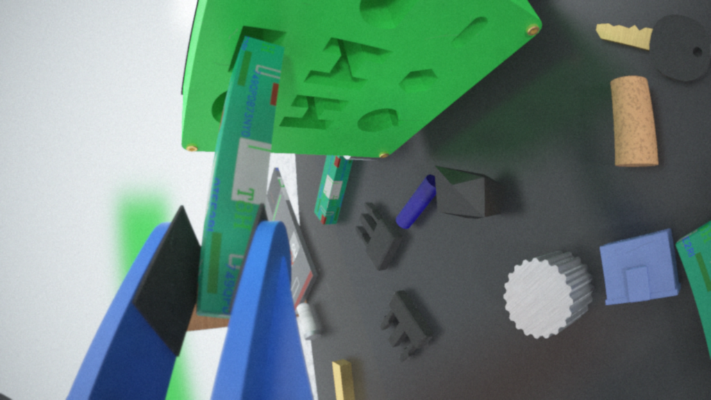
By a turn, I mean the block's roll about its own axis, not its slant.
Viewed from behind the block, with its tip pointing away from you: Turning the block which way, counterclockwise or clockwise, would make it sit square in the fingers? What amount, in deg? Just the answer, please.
30° counterclockwise
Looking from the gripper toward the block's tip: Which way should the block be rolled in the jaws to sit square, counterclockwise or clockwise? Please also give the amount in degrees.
30° counterclockwise
